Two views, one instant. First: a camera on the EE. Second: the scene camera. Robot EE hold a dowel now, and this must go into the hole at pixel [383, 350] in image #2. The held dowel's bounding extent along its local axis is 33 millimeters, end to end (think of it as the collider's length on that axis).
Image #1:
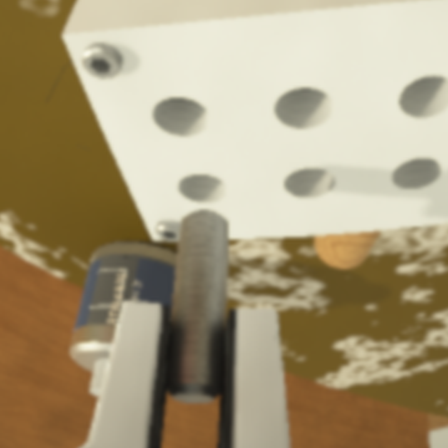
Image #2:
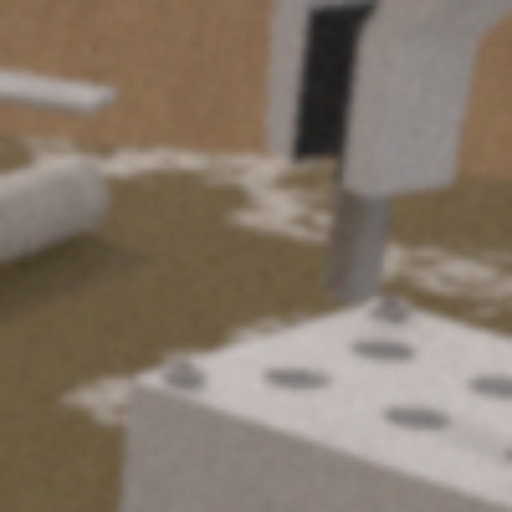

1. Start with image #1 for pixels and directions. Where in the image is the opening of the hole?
[180, 117]

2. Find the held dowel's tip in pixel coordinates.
[205, 218]

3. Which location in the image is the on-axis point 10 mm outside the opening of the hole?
[173, 161]

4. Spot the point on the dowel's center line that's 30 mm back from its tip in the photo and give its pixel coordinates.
[194, 378]

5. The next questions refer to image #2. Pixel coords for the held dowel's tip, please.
[350, 296]

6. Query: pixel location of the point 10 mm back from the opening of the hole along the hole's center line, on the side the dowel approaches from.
[389, 287]

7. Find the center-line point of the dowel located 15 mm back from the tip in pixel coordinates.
[362, 200]

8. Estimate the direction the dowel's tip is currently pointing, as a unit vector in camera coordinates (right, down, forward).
[-0.09, 0.96, 0.25]

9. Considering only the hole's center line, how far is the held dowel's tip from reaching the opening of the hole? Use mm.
12 mm

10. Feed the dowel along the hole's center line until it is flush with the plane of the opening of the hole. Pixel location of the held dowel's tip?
[343, 373]

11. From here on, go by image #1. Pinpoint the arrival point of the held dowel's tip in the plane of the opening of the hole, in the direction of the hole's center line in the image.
[210, 165]

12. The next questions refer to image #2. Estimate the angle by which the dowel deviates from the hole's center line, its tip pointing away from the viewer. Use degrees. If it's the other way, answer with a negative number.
2

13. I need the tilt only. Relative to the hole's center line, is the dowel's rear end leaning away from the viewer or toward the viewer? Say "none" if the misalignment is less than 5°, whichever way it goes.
none

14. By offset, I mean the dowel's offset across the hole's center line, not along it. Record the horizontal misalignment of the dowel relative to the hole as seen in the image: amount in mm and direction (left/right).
6 mm left

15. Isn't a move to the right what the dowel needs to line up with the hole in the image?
Yes

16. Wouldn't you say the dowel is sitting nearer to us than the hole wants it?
Yes

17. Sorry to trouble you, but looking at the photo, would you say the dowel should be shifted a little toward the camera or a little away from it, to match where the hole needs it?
away
